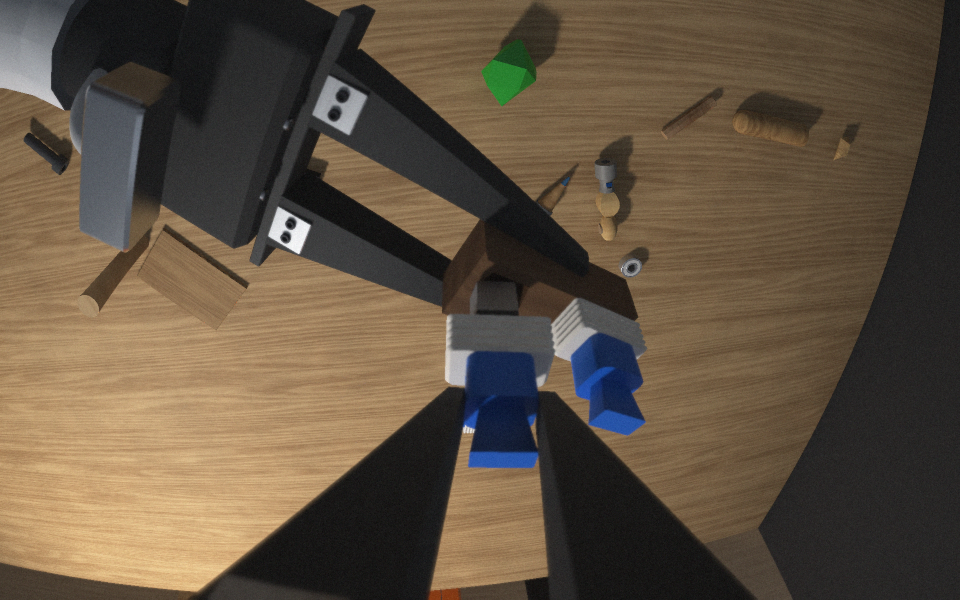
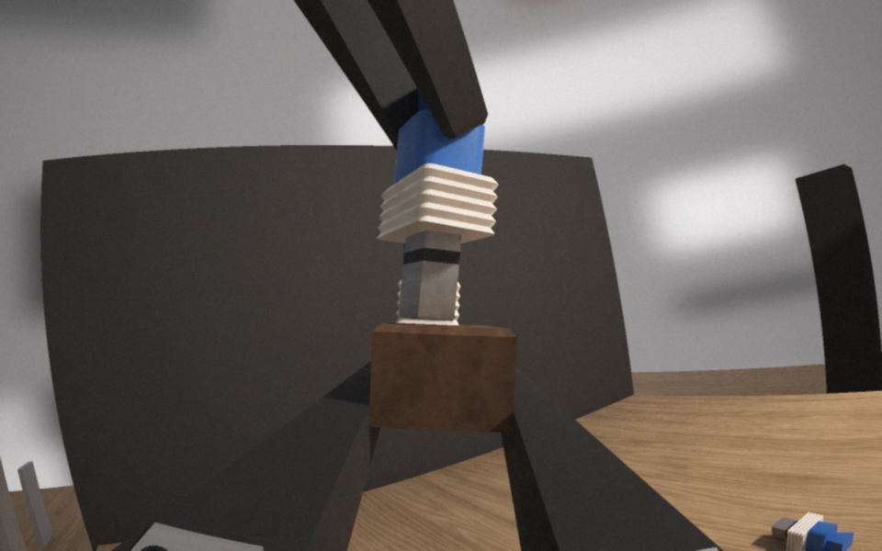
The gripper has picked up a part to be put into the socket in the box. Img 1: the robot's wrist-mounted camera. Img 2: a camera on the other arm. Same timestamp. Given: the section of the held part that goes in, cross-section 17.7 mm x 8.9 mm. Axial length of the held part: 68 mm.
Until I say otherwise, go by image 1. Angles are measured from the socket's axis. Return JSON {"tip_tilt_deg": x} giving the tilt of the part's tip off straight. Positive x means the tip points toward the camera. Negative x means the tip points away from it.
{"tip_tilt_deg": 3}

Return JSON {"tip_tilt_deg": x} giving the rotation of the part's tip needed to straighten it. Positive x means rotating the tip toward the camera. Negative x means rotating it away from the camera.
{"tip_tilt_deg": -3}

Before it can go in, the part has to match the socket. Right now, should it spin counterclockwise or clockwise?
clockwise

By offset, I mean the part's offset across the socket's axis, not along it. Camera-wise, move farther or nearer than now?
Farther

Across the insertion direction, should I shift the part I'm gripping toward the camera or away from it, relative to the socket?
I should shift it away from the camera.

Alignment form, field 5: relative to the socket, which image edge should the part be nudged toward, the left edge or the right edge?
Right edge
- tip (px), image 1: [494, 289]
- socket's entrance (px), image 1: [503, 289]
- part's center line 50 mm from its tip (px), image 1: [500, 407]
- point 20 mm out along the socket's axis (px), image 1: [507, 329]
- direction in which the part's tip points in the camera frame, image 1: [-0.01, -0.73, 0.69]
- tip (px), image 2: [423, 319]
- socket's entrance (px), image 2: [423, 325]
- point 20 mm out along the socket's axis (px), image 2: [426, 250]
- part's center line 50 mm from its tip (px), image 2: [440, 136]
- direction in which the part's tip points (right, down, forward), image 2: [-0.09, 0.99, -0.10]
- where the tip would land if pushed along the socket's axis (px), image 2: [423, 325]
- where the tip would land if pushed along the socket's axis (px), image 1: [494, 286]
